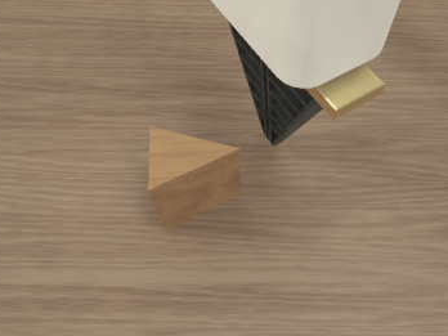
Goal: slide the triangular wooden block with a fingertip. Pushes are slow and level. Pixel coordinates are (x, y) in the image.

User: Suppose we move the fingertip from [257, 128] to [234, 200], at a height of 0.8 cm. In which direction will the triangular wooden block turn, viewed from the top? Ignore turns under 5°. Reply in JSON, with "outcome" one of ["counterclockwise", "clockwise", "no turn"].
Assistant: {"outcome": "clockwise"}

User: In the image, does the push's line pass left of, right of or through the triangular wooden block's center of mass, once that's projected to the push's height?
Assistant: Right of it

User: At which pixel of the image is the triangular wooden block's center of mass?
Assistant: [185, 178]
